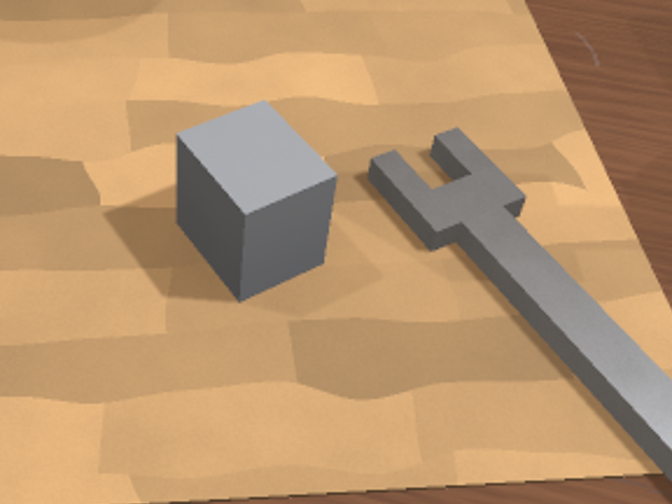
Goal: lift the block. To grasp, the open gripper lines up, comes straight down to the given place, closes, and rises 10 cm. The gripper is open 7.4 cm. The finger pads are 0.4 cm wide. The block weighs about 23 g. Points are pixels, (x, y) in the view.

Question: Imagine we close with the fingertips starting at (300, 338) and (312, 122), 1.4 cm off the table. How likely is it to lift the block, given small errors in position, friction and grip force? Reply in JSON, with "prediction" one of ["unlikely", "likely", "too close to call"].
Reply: {"prediction": "unlikely"}
